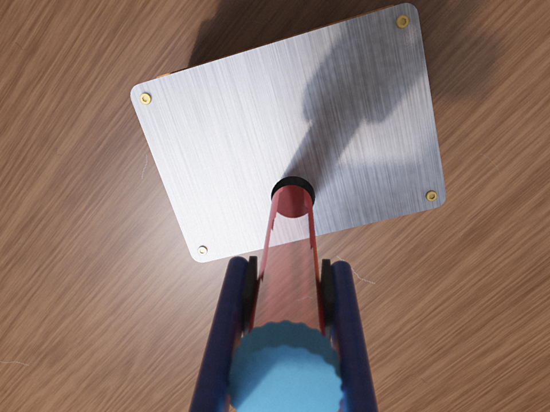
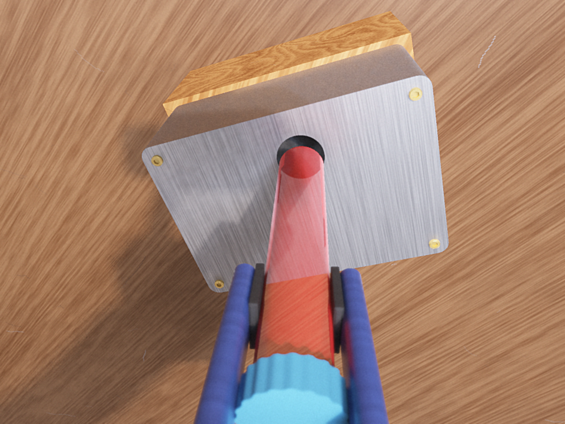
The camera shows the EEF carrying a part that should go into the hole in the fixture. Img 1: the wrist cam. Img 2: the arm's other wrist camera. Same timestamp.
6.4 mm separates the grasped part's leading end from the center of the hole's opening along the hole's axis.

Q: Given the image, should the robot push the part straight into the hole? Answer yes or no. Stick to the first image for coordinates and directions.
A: Yes. It's lined up and straight, so push it straight in.
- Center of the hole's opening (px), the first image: (292, 197)
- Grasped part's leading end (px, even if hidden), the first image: (291, 203)
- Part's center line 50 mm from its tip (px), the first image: (289, 268)
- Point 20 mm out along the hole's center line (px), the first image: (292, 216)
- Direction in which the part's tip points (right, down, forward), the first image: [0.05, -0.34, 0.94]
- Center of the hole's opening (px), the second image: (300, 157)
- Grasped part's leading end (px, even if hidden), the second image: (301, 165)
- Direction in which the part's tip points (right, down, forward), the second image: [0.05, -0.55, 0.83]
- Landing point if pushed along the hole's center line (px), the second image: (301, 157)
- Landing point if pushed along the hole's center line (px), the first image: (291, 198)
